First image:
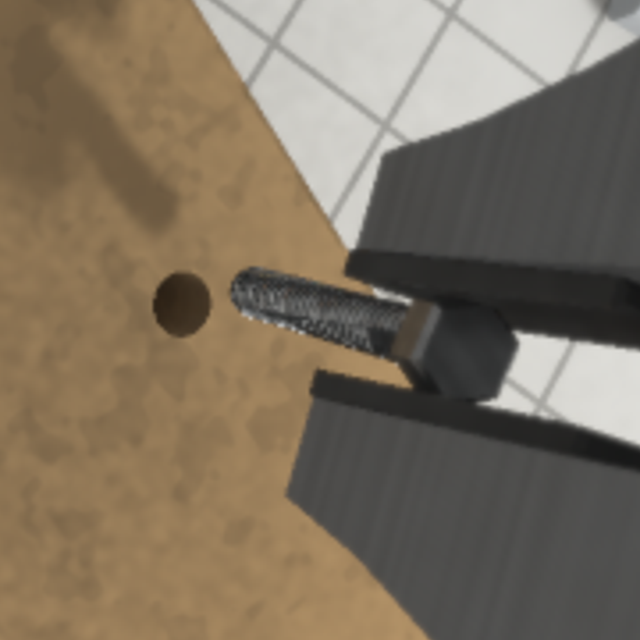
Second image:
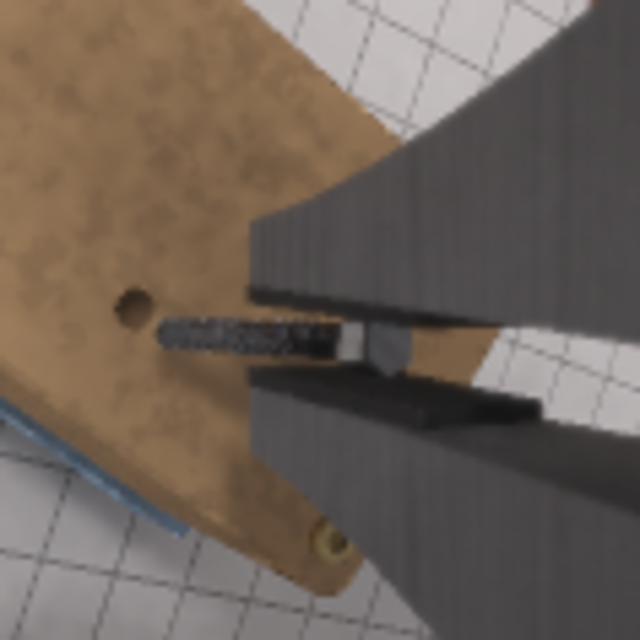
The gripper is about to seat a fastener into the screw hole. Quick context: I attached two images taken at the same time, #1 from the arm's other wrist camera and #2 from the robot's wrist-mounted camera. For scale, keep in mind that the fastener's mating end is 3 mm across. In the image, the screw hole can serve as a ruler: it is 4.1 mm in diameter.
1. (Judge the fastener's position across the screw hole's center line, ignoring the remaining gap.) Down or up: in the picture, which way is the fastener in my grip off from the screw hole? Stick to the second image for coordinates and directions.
down
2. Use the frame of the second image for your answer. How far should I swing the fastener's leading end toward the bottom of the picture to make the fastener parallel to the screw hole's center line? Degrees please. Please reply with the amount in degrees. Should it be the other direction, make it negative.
-6
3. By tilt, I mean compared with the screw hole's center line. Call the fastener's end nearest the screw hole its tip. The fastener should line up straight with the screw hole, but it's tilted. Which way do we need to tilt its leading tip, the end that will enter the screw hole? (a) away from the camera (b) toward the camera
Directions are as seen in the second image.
a
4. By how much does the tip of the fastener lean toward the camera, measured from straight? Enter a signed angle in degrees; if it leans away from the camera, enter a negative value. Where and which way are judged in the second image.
8°
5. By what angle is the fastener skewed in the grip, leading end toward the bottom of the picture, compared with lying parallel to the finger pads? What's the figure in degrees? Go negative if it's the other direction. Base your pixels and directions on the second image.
+4
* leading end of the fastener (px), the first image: (252, 291)
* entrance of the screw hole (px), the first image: (182, 304)
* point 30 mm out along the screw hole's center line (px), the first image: (492, 361)
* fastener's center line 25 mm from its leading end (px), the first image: (451, 347)
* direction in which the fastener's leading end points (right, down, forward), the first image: [-0.20, -0.03, 0.98]
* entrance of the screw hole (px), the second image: (134, 308)
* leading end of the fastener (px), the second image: (167, 332)
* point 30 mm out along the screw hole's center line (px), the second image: (310, 344)
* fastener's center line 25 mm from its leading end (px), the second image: (372, 343)
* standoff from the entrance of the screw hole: 7.3 mm
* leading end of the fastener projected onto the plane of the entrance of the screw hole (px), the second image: (133, 324)
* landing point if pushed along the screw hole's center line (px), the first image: (191, 281)
